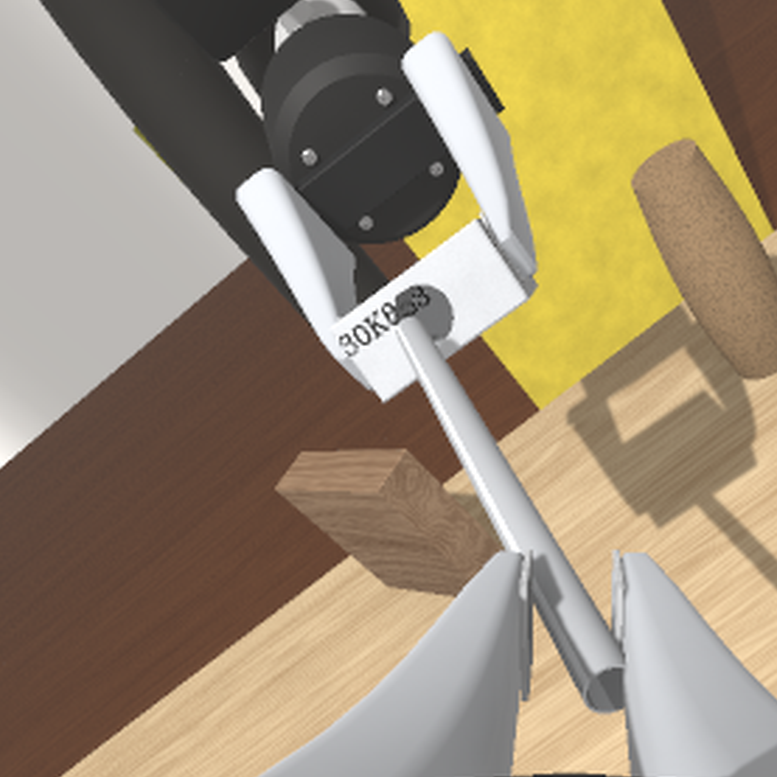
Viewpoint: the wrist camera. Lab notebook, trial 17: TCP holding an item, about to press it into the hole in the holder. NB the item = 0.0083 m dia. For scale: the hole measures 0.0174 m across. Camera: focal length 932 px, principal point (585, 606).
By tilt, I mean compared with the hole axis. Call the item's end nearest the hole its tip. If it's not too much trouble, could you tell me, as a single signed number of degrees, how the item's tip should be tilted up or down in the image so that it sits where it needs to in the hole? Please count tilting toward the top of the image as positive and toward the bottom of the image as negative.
-10.8°
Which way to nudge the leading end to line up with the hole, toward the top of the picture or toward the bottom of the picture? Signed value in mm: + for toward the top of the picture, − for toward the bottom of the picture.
3
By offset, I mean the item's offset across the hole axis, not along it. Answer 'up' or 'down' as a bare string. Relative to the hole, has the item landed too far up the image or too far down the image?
down
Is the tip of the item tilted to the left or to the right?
The tip is tilted to the left.
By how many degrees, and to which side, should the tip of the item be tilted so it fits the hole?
17.5° to the right
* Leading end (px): (411, 331)
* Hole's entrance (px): (423, 315)
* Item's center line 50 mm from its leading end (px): (445, 392)
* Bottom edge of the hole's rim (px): (425, 346)
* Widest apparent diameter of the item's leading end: 30 px
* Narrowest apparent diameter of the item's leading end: 29 px
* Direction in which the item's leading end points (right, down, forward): [-0.31, -0.52, 0.79]
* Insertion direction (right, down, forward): [-0.01, -0.37, 0.93]
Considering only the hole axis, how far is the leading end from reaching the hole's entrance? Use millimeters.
Unclear when looking along the axis: roughly 0 to 21 mm. A look from the side would help.
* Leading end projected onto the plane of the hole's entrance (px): (418, 327)
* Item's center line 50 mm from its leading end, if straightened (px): (375, 353)
